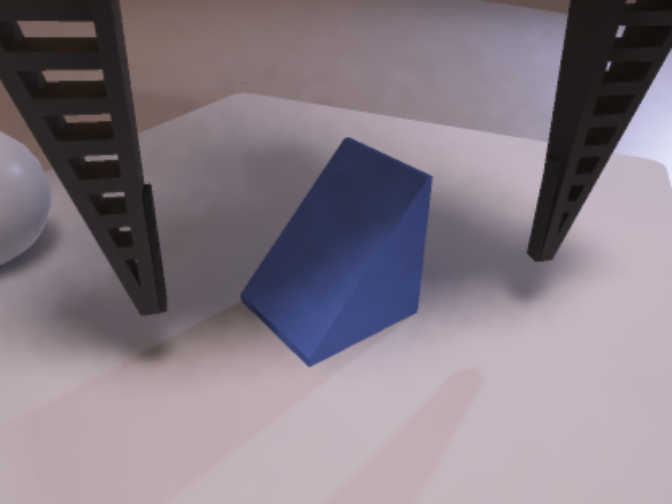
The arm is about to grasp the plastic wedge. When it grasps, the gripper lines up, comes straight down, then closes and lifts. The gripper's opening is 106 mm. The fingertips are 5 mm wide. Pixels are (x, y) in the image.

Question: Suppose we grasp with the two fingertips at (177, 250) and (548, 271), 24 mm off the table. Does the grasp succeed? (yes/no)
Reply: no
